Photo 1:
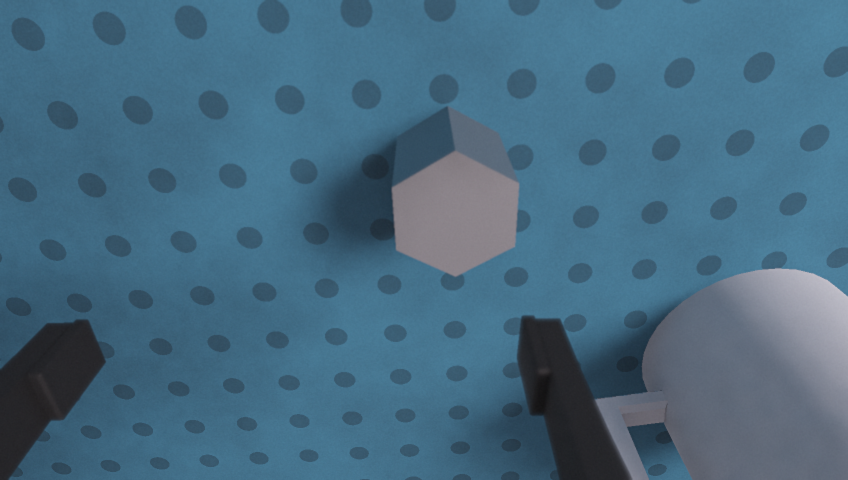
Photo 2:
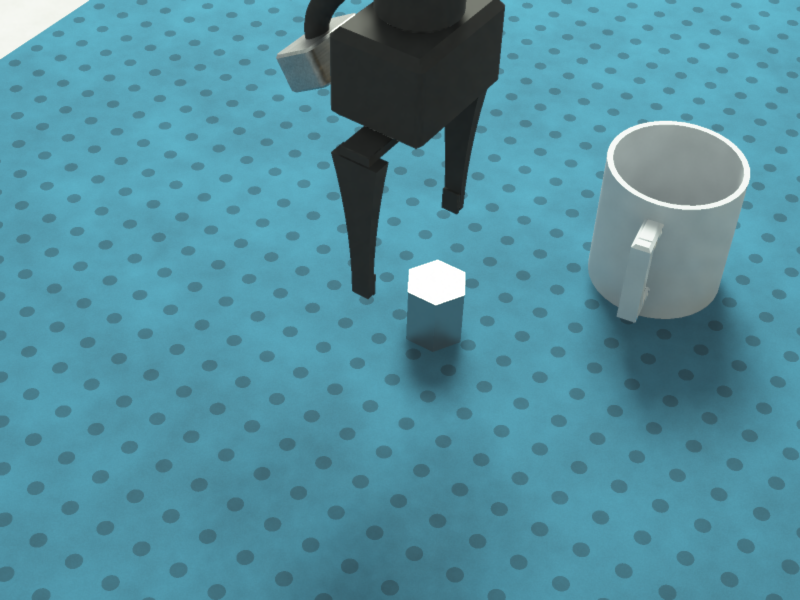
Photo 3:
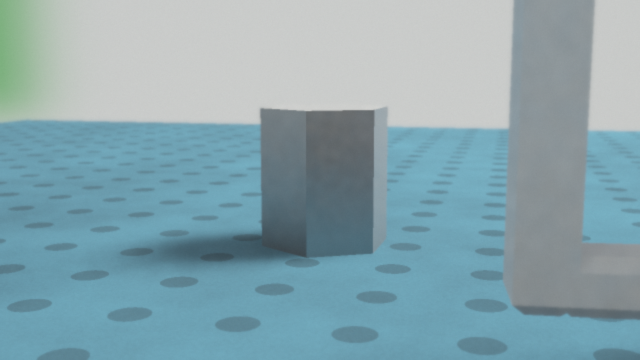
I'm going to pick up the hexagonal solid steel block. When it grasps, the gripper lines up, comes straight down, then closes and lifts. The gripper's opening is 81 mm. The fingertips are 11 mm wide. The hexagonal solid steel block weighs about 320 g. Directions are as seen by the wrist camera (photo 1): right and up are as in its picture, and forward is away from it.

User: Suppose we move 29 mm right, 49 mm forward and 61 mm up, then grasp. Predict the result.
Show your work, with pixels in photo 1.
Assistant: Open fingertips: (306, 94) and (587, 92)
Their height above the table: 18 mm
Way in: clear.
Between the pads: nothing. They close 3 mm to the side of it.
Answer: The fingers miss it, and close on air.
